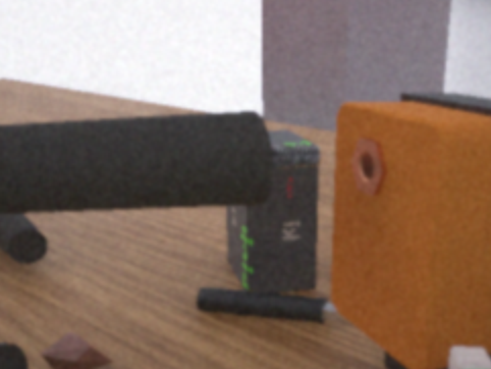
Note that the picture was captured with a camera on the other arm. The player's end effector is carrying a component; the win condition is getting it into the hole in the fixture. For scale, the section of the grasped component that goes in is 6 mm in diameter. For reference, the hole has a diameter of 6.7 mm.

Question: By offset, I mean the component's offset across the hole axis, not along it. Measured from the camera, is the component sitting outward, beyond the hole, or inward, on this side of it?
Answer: Outward
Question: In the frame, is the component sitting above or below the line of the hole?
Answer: Above
